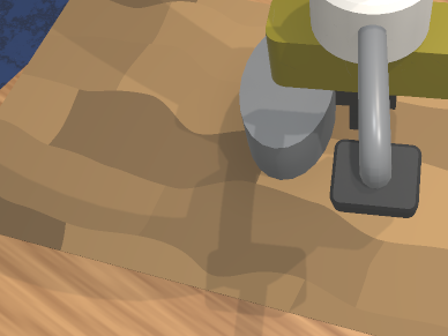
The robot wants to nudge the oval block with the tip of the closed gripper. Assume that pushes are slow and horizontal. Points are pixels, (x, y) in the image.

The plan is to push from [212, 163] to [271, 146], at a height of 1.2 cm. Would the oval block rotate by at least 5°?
Yes

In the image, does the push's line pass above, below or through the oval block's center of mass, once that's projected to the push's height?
Below it

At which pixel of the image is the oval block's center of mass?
[289, 99]

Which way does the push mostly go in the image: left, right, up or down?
right
